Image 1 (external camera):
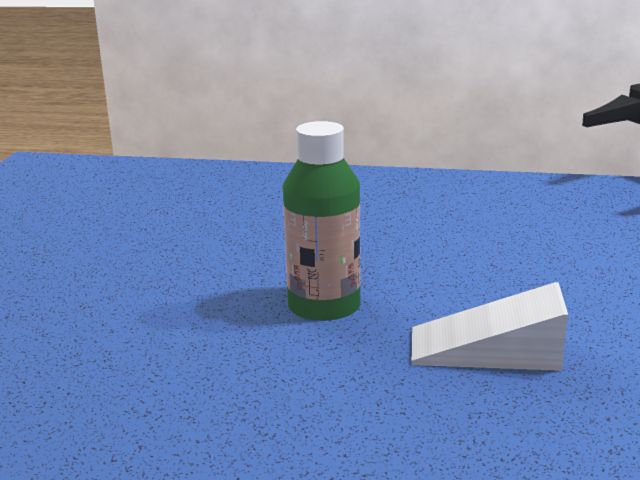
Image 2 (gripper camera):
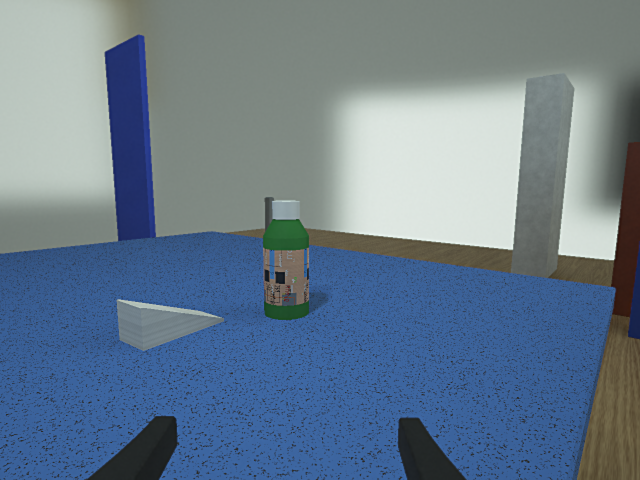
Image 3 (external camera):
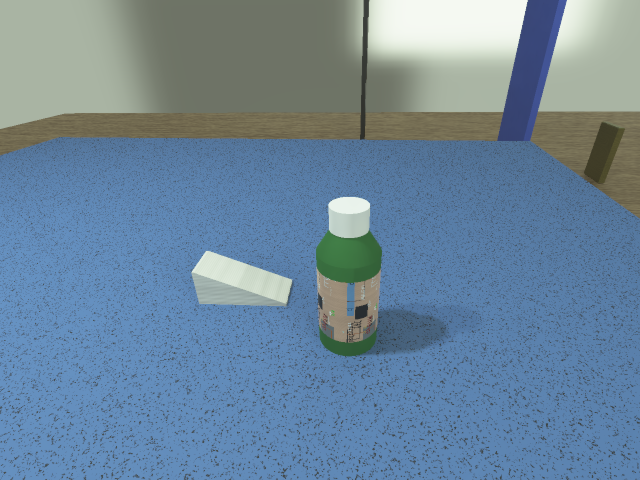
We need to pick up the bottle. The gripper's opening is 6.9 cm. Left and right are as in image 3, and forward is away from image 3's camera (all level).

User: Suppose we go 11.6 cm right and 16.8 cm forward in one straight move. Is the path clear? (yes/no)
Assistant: yes
